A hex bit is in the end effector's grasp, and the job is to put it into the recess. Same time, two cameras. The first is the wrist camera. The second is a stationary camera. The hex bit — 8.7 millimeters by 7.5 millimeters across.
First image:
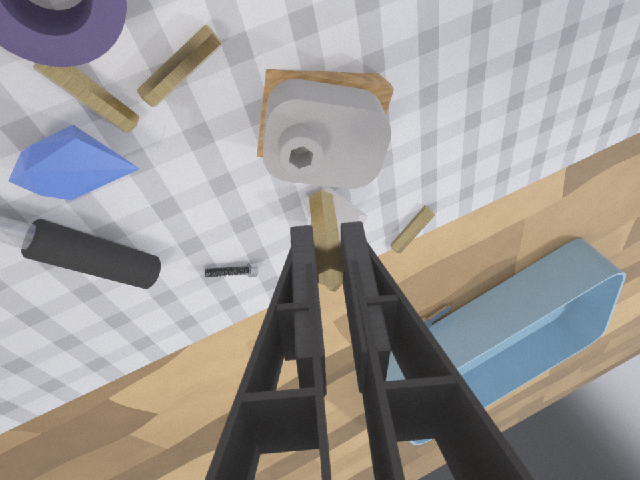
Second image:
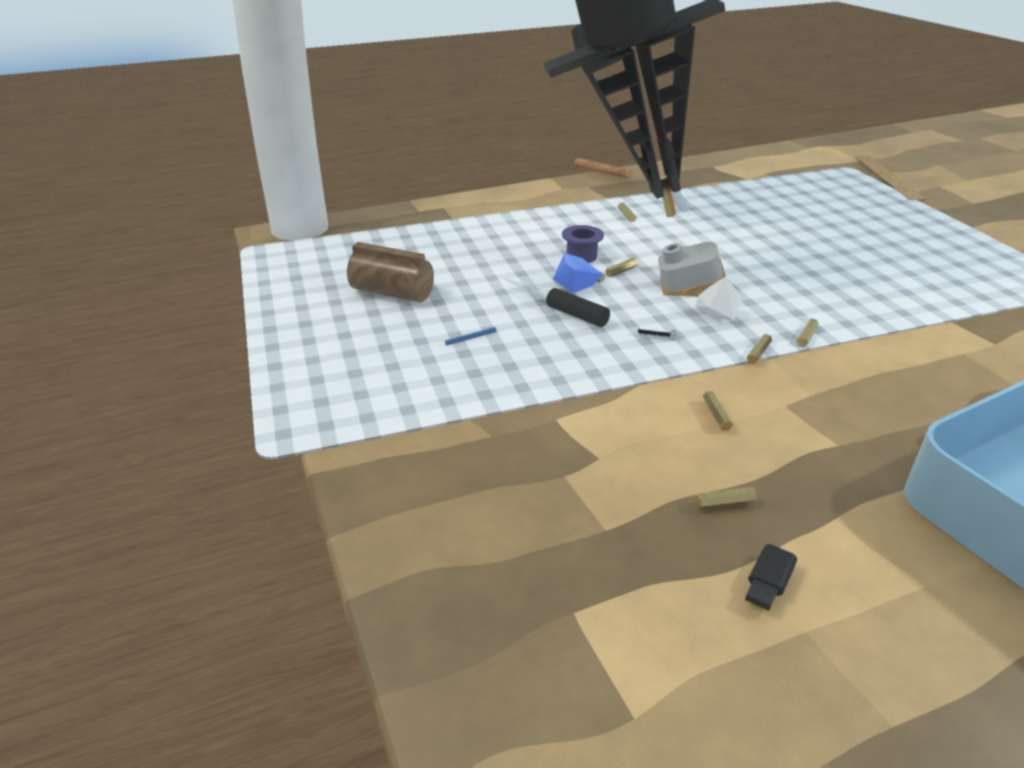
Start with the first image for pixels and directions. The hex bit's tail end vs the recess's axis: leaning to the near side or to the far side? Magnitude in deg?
far side, 3°

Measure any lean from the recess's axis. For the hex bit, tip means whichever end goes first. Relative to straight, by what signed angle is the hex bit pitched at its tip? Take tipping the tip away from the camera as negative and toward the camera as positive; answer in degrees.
+3°

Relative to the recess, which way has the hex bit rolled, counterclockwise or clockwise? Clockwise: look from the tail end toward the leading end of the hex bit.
counterclockwise

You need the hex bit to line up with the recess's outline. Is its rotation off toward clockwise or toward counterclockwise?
It's off toward counterclockwise.
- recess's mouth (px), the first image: [301, 157]
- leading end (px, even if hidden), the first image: [320, 199]
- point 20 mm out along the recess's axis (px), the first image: [304, 188]
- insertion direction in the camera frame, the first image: [-0.08, -0.66, 0.75]
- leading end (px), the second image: [671, 215]
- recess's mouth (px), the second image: [671, 247]
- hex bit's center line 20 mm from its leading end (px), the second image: [666, 192]
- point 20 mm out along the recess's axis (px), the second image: [666, 225]
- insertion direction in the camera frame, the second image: [0.32, 0.79, 0.53]
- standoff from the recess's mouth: 27.0 mm
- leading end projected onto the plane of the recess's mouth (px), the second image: [677, 245]
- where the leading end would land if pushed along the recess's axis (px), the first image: [314, 156]

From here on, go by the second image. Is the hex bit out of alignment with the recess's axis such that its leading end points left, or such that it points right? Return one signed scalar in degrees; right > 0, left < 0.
0
